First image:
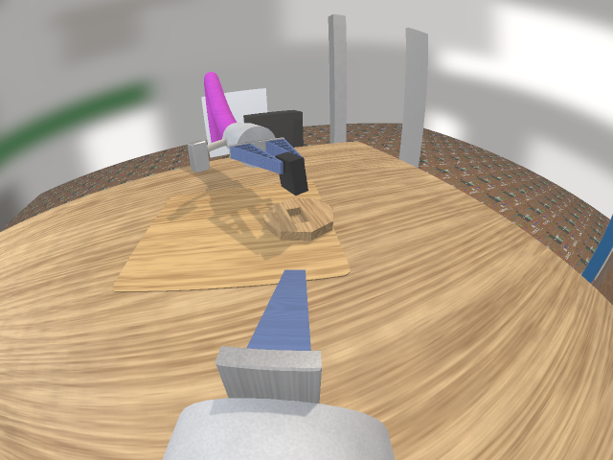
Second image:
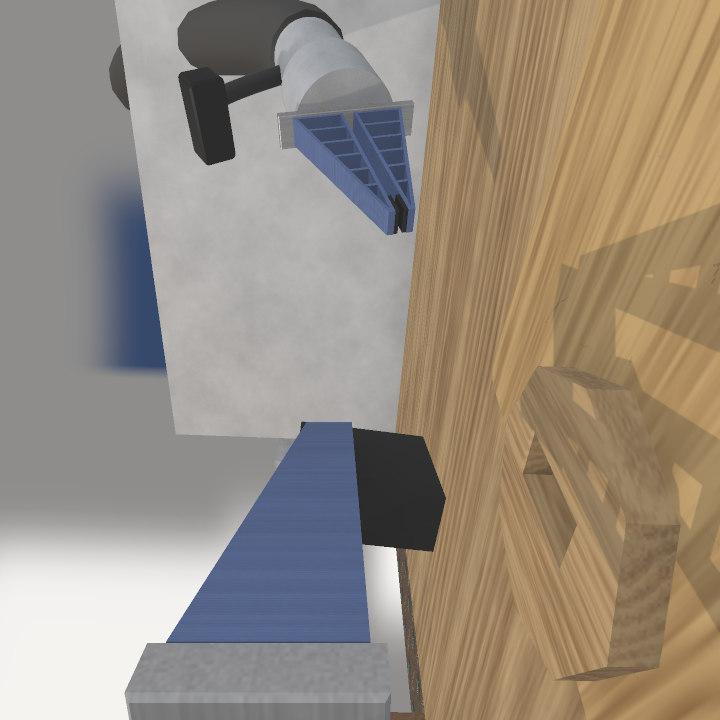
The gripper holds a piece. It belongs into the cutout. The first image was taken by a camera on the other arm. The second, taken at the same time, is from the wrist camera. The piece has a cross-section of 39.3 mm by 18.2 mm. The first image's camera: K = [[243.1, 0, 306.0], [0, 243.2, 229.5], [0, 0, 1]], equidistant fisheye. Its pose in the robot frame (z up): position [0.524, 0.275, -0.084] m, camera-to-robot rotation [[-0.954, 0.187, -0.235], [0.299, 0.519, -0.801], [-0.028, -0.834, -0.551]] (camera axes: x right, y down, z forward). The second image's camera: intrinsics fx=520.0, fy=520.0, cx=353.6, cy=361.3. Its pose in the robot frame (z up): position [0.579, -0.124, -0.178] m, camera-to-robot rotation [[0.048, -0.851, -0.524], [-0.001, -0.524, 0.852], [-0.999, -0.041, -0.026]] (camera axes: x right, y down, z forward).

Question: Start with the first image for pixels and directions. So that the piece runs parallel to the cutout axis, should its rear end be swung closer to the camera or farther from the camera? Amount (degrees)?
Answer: 1° farther
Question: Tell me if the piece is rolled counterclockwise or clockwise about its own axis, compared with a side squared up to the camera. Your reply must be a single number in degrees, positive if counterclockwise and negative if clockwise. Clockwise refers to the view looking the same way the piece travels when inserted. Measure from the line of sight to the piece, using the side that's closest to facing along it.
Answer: 25
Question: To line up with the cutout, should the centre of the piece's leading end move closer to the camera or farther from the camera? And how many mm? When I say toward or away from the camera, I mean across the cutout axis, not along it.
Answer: 0.2 mm closer
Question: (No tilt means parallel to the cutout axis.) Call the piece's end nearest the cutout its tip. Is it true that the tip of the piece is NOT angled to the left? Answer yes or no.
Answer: yes
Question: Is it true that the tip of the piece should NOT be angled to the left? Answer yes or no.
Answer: no
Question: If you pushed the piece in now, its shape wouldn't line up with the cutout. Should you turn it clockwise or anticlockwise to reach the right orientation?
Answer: Turn it clockwise.
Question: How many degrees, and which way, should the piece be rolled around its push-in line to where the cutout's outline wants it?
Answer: 14° clockwise.
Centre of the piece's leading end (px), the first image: [294, 188]
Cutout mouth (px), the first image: [297, 214]
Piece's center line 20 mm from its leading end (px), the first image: [291, 174]
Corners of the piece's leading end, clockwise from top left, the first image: [281, 186], [293, 181], [308, 190], [295, 195]
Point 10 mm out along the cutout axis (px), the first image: [297, 208]
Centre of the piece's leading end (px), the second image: [427, 488]
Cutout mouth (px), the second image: [544, 495]
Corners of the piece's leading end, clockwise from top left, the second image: [423, 436], [446, 498], [433, 551], [413, 481]
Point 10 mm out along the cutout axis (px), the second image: [514, 494]
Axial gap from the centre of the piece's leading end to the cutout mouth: 38.9 mm
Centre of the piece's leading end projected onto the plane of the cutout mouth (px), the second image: [546, 492]
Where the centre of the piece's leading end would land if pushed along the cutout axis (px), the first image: [295, 214]
